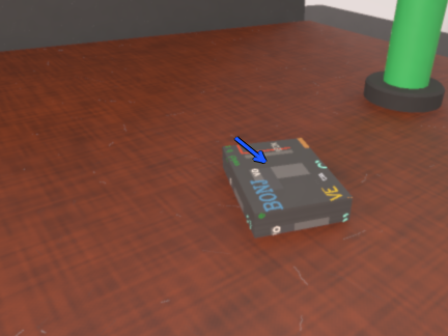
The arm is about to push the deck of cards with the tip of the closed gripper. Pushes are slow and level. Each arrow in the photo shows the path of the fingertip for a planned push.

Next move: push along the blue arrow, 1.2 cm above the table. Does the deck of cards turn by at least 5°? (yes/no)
no

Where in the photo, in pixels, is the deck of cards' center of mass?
(281, 180)

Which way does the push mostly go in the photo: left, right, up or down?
right
